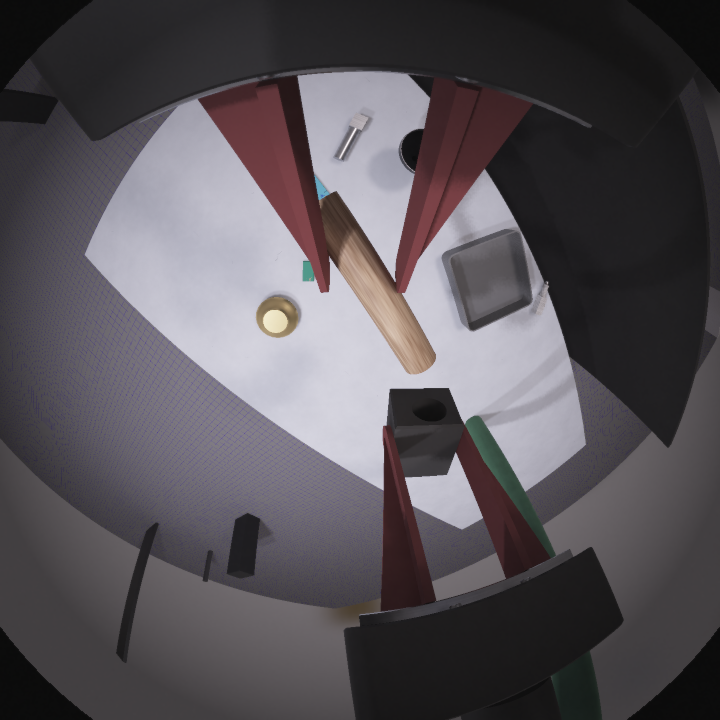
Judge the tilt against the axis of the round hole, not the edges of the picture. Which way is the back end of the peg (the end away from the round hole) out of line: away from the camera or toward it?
Toward it

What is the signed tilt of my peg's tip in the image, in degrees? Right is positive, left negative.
30°

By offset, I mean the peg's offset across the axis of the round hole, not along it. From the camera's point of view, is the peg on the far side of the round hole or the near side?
The far side

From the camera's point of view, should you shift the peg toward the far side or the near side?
The near side

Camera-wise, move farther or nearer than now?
Nearer

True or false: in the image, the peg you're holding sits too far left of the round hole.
True

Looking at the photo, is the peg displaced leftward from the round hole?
Yes

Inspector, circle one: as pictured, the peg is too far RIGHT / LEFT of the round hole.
Left
